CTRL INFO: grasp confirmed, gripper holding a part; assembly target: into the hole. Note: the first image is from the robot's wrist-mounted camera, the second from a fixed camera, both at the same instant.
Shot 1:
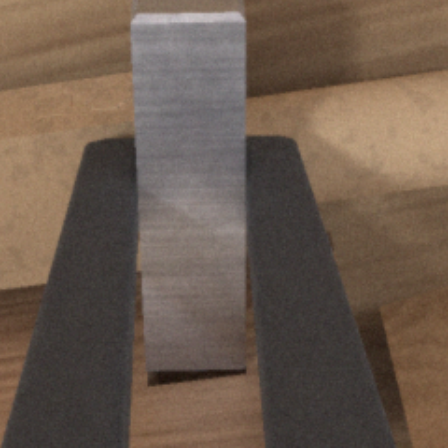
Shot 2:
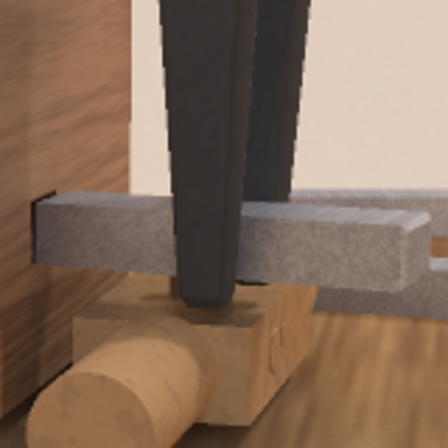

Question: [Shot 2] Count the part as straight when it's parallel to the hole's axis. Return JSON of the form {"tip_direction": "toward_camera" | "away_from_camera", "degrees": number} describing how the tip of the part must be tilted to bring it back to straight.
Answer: {"tip_direction": "toward_camera", "degrees": 8}
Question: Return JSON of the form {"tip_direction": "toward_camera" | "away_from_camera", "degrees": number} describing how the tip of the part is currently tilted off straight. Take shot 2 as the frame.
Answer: {"tip_direction": "away_from_camera", "degrees": 8}
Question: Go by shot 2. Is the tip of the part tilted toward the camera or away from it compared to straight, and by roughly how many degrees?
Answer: Away from the camera, 8°
